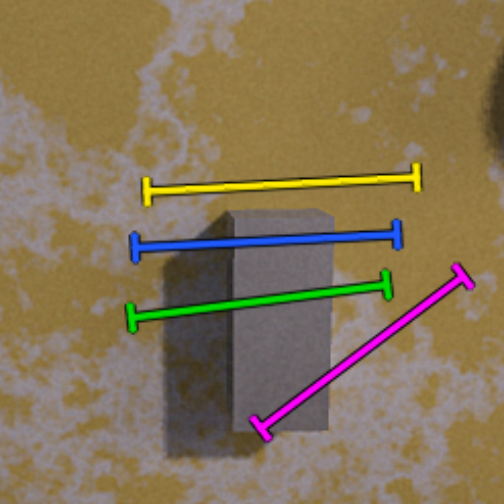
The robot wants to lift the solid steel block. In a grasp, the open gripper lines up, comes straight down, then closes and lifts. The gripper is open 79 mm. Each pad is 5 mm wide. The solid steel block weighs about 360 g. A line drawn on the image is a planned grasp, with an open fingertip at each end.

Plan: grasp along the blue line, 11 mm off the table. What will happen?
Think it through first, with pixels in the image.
Open fingertips: (135, 247) and (397, 234)
Way in: clear.
The fingers overlap it by 15 mm from their tips.
Width at the pads: 27 mm
Once gripped, the pads press on it head-on.
Weight: about 360 g
Center of mass: (276, 317), 23 mm horizontally from the middle of where it's gripped
The pads can hold that.
Answer: It's held firmly, and lifts cleanly.
